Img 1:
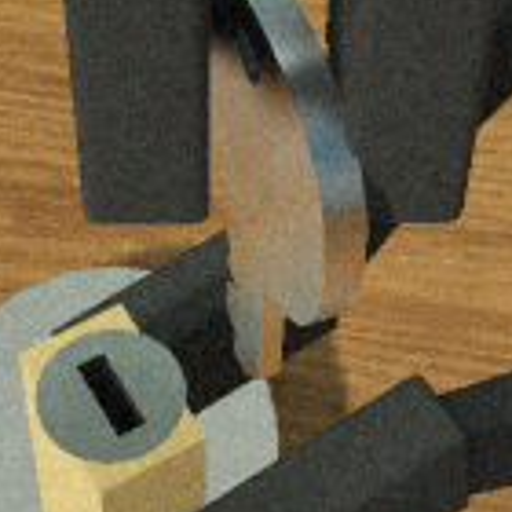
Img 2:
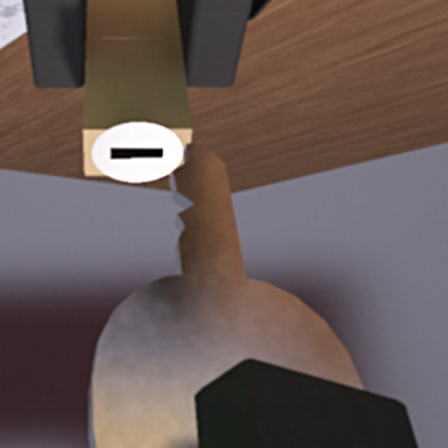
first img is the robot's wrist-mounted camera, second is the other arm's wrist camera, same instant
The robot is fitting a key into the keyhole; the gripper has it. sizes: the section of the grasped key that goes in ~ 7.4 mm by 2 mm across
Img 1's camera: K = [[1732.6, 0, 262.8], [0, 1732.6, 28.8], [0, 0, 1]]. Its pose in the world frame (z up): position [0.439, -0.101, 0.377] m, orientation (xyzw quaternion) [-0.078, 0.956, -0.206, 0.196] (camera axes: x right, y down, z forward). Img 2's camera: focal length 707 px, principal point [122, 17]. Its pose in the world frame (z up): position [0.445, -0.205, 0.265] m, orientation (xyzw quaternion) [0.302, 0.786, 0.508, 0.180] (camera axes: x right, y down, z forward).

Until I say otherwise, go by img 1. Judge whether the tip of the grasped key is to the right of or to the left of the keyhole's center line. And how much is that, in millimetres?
12.1 mm right

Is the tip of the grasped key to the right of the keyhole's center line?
Yes

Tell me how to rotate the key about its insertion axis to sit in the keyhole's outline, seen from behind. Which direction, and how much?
Counterclockwise, 8 degrees

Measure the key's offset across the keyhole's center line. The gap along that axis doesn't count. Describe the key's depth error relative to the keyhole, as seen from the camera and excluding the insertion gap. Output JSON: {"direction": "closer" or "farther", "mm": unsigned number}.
{"direction": "closer", "mm": 1.3}

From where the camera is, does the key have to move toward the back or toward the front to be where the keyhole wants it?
back

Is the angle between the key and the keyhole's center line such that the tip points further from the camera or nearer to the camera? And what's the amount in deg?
1° further

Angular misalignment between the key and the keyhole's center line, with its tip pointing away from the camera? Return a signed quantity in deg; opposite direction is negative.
1

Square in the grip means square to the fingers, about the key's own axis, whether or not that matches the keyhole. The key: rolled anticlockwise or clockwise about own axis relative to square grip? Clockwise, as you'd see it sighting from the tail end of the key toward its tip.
Anticlockwise

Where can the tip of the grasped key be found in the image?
[250, 358]

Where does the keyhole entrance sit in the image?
[111, 394]

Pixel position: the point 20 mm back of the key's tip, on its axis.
[258, 225]

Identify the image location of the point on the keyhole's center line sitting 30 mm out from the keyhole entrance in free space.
[94, 194]

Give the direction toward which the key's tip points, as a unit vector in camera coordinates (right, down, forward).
[-0.04, 0.65, 0.76]

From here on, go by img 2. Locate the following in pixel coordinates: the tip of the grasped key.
[192, 148]

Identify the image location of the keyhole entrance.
[136, 153]

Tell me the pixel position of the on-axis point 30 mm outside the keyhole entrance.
[145, 354]

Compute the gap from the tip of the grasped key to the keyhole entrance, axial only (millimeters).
7.7

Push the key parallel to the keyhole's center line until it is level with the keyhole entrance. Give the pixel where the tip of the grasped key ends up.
[187, 105]

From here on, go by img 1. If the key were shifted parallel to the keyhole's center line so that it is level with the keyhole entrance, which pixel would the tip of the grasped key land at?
[248, 403]
